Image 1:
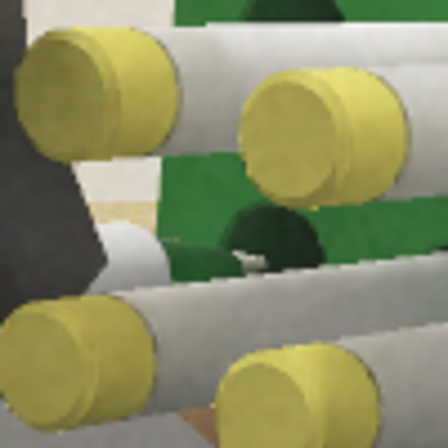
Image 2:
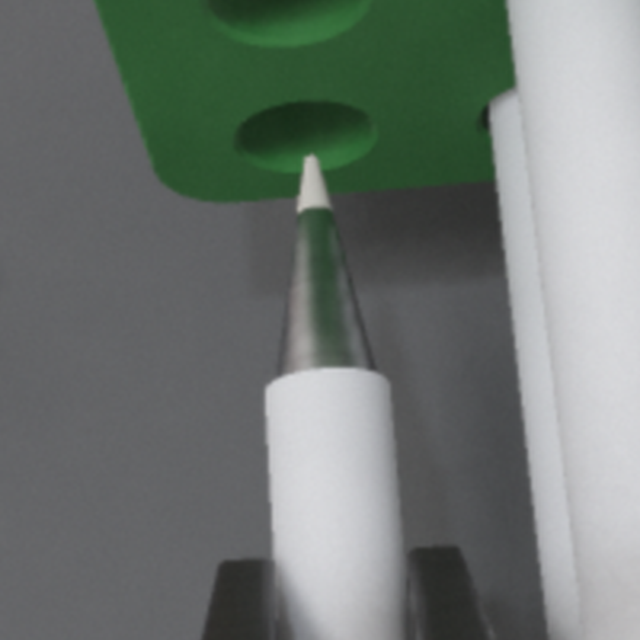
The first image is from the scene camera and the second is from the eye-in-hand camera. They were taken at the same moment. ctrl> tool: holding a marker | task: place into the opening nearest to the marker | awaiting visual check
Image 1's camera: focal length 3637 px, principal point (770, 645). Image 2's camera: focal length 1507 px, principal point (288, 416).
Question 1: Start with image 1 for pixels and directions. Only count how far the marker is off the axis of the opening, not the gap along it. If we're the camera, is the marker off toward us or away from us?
toward us
